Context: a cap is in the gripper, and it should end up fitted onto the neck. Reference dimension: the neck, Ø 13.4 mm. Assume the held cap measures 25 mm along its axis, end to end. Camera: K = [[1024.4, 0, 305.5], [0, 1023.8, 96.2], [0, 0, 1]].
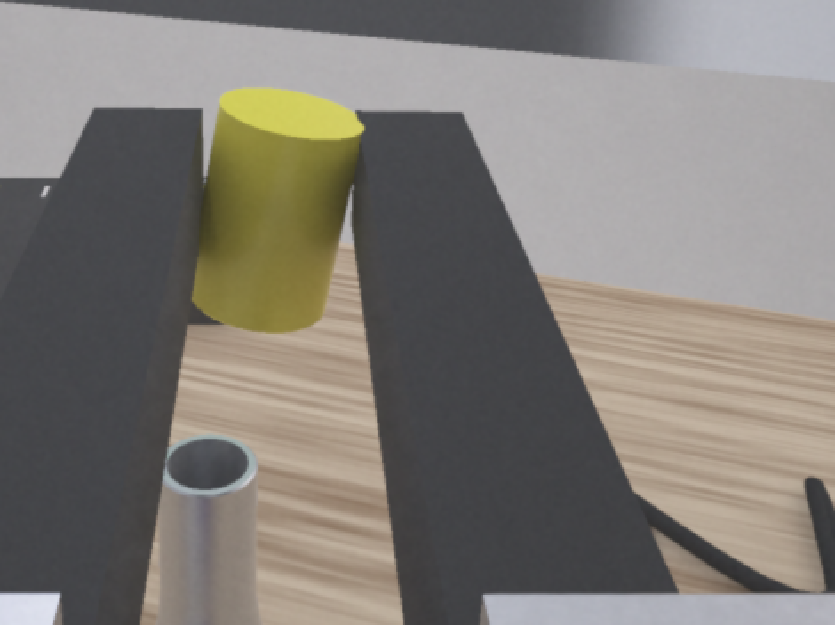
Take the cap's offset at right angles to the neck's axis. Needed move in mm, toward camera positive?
-2 mm
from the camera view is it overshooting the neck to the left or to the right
to the right
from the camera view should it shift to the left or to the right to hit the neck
to the left
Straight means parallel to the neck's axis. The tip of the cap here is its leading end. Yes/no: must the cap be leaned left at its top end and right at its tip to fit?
yes
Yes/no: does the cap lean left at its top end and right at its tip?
no
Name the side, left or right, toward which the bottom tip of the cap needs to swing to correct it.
right
